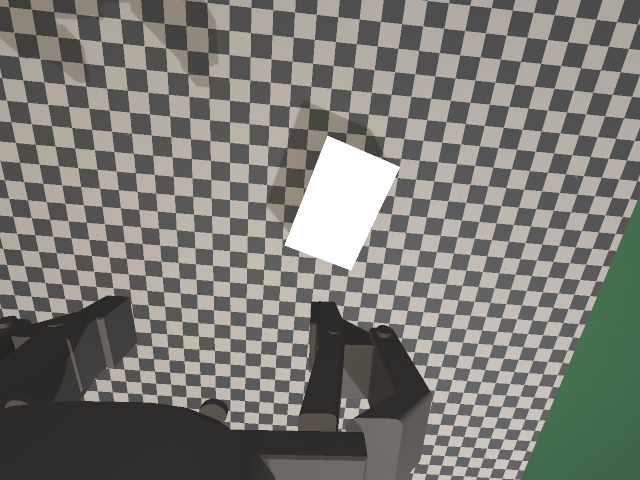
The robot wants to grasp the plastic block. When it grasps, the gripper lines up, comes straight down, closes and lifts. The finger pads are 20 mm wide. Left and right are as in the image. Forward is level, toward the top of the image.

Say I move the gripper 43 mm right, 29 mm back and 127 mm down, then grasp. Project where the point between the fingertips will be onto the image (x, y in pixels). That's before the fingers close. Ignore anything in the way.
[326, 264]

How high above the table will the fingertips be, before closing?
21 mm

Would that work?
No.

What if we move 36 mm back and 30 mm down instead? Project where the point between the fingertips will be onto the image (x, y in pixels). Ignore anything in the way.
[247, 348]

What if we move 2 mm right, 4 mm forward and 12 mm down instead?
[234, 296]

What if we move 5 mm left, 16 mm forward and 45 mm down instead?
[236, 244]

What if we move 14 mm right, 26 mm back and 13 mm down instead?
[269, 355]

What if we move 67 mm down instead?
[257, 258]

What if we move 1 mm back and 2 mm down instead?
[224, 321]

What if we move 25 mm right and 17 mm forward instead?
[286, 281]

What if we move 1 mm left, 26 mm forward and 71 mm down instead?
[253, 213]
